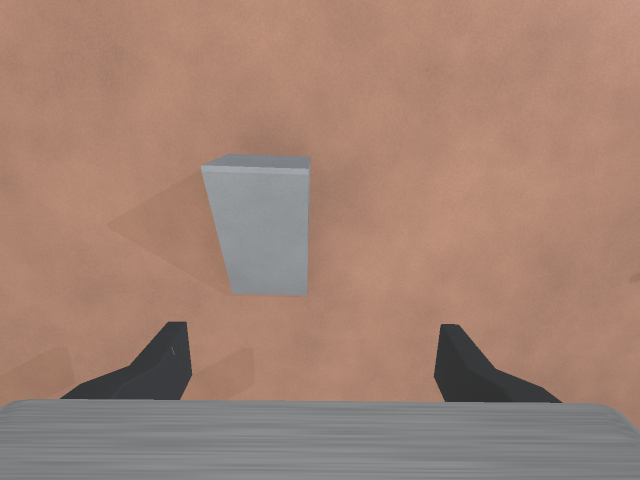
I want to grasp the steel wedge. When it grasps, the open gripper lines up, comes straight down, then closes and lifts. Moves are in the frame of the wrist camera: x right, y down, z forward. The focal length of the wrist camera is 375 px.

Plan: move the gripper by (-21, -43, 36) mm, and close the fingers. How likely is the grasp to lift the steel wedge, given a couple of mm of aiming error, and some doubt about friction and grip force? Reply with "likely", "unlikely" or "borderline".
likely

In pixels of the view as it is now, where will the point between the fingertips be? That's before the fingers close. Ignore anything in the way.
(267, 228)
